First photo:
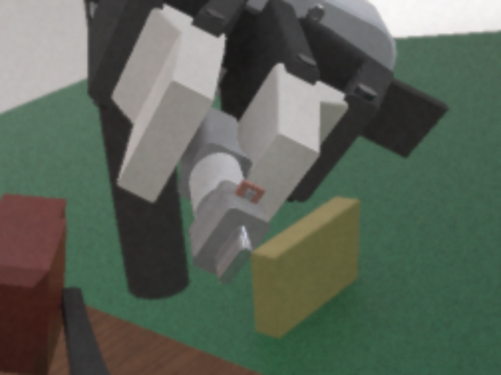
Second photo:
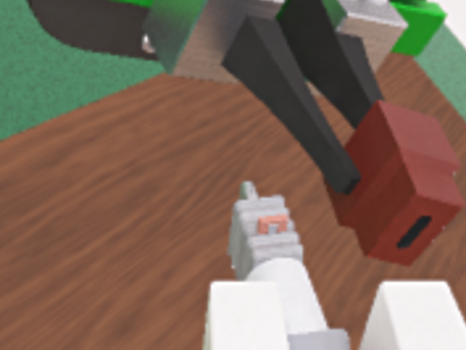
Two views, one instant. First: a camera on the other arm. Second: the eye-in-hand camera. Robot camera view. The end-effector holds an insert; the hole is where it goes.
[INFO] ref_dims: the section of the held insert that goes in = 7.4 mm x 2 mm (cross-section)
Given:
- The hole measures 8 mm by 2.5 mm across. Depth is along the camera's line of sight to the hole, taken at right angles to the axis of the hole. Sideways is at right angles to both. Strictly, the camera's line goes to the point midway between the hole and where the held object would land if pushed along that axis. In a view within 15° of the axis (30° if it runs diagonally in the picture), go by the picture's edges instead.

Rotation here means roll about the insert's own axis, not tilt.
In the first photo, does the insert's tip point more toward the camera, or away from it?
Toward
